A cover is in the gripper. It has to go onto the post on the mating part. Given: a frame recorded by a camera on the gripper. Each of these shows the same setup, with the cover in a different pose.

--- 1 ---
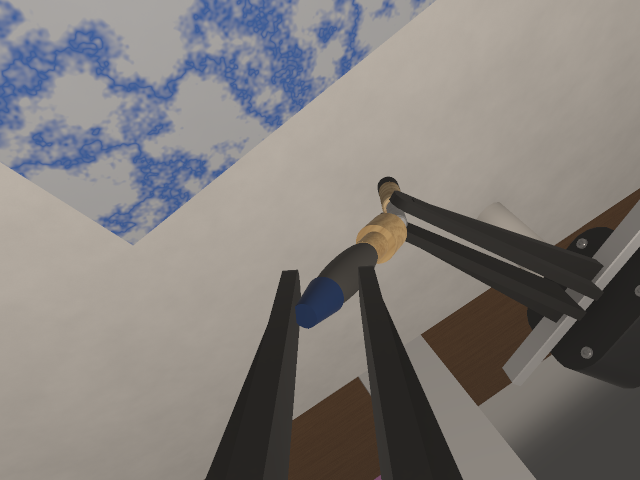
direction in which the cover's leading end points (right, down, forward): [0.41, -0.32, 0.85]
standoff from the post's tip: 14.4 mm

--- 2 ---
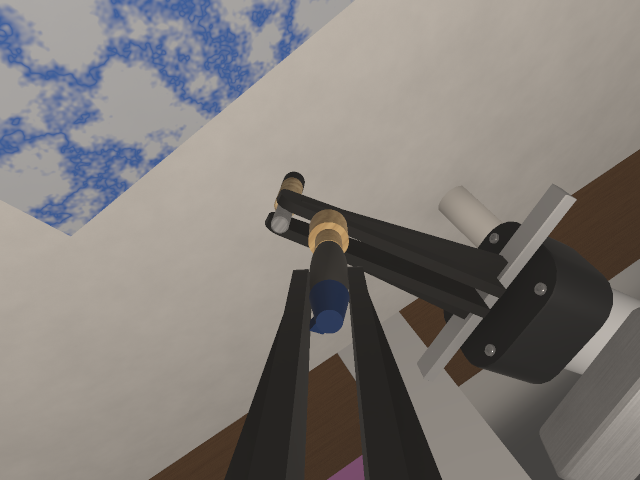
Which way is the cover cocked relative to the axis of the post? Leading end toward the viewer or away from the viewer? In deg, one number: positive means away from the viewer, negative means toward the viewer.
1
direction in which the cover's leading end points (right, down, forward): [0.01, -0.36, 0.93]
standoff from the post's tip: 4.1 mm

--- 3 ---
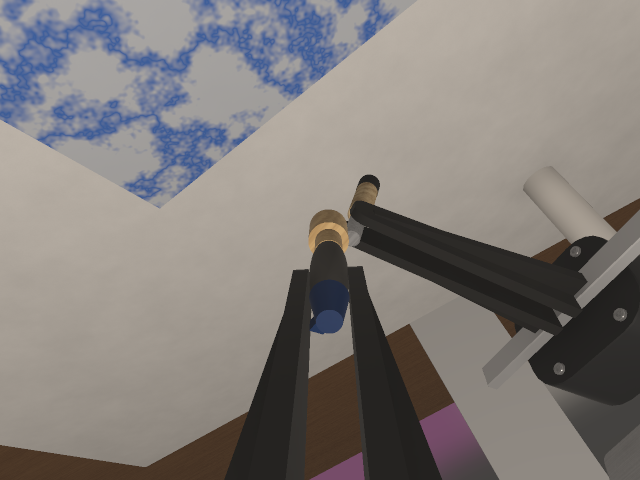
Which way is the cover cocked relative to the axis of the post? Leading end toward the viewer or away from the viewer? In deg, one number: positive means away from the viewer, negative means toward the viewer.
9
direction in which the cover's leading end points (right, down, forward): [0.01, -0.36, 0.93]
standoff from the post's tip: 7.9 mm
